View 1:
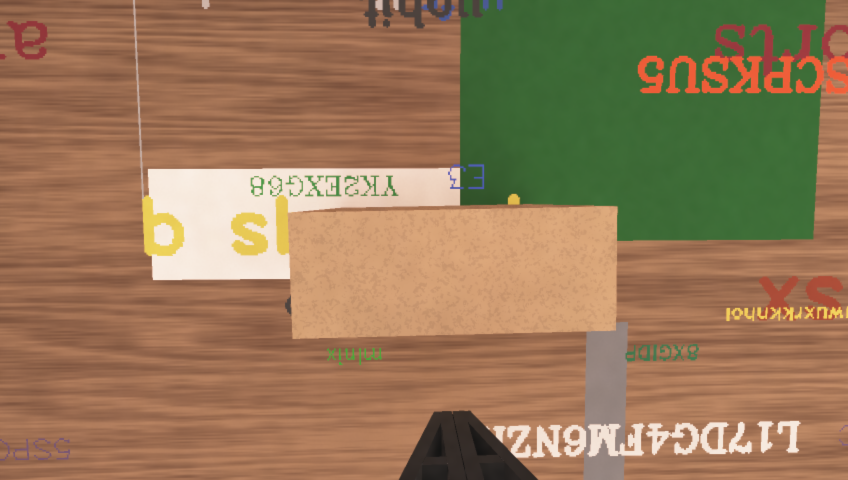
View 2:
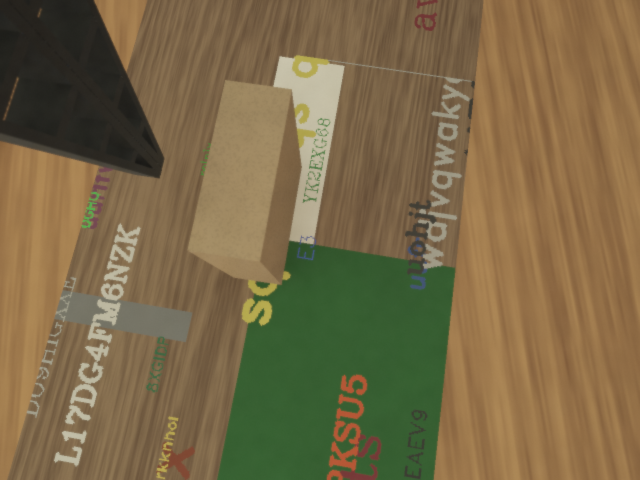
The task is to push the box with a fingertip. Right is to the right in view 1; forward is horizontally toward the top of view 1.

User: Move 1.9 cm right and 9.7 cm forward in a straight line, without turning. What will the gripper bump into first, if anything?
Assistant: The box
